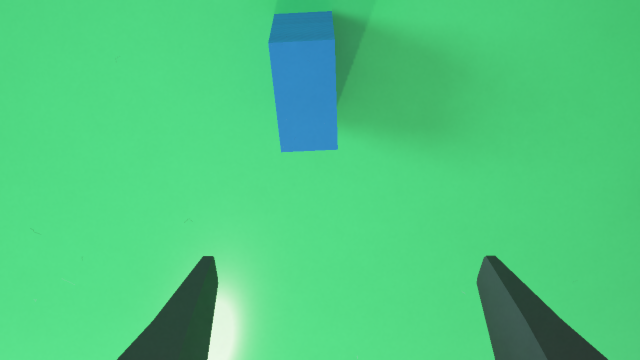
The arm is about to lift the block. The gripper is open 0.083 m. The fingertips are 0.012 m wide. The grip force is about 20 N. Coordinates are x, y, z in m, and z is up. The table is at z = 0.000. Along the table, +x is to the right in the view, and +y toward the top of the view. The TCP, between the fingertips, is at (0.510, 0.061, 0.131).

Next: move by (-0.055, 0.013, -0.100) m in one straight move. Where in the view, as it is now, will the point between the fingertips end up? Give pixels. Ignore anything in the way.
(217, 88)

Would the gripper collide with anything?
Yes.

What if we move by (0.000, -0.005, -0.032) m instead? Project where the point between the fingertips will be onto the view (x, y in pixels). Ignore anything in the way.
(343, 213)

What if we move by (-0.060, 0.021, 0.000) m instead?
(143, 221)

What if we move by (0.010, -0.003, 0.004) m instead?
(381, 285)

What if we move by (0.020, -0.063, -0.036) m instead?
(381, 301)
